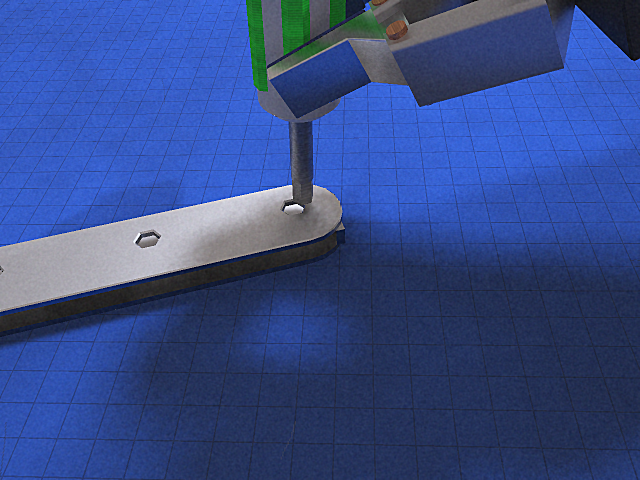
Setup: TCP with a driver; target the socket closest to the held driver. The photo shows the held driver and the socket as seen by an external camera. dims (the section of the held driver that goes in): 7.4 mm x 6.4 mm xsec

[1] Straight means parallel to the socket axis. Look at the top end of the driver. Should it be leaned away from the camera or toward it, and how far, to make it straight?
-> Away from the camera, 2 degrees
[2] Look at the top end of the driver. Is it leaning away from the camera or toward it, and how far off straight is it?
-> Toward the camera, 2 degrees
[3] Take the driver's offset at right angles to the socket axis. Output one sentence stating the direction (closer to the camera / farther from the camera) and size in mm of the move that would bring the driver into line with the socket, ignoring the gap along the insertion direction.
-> Move it 0.9 mm closer to the camera.
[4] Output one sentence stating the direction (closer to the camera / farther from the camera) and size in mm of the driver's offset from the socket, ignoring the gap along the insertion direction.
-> The driver is 0.9 mm farther from the camera.
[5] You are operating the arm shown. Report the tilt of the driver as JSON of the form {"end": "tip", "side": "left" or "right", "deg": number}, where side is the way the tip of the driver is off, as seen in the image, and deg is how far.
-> {"end": "tip", "side": "left", "deg": 2}
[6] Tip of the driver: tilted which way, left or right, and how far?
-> 2° to the left
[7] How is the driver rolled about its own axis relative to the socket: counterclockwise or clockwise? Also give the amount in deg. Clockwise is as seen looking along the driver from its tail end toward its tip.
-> counterclockwise, 8°
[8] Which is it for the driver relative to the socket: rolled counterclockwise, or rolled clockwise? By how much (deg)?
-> counterclockwise, 8°
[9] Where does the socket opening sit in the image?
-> (293, 206)
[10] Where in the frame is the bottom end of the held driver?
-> (303, 199)
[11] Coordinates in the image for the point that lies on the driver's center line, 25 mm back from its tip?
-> (301, 139)
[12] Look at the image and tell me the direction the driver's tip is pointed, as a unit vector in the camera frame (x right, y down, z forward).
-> [0.01, 0.70, 0.71]
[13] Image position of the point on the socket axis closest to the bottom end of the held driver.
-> (292, 201)
